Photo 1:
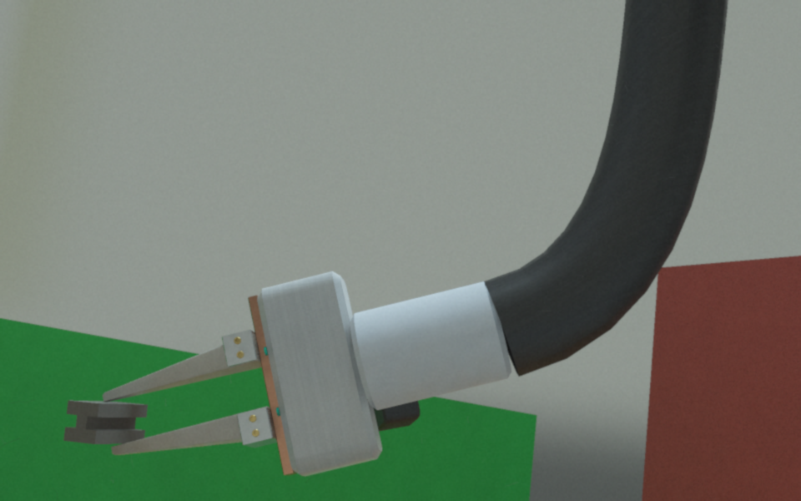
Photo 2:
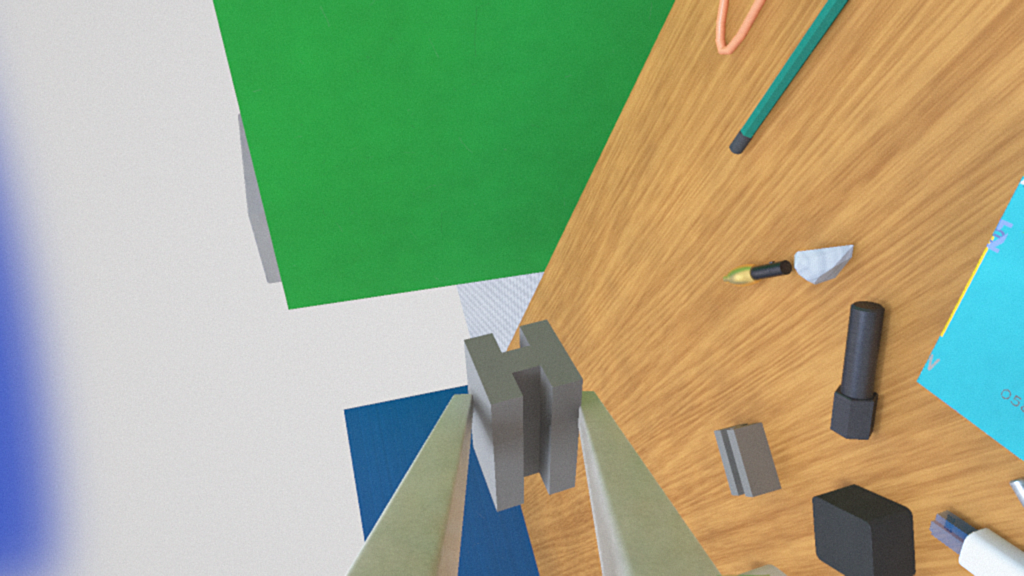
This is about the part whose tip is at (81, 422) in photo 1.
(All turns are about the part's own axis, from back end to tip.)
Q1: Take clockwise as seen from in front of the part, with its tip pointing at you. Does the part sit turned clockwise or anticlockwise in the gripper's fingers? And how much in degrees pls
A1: Clockwise, 18.8 degrees

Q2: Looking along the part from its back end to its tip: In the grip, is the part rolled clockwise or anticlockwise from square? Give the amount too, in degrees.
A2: Anticlockwise, 18.8 degrees

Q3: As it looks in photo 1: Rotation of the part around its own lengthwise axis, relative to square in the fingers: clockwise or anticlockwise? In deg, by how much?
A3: Clockwise, 18.8 degrees

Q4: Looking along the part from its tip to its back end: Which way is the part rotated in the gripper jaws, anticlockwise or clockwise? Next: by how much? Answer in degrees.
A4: Clockwise, 18.8 degrees
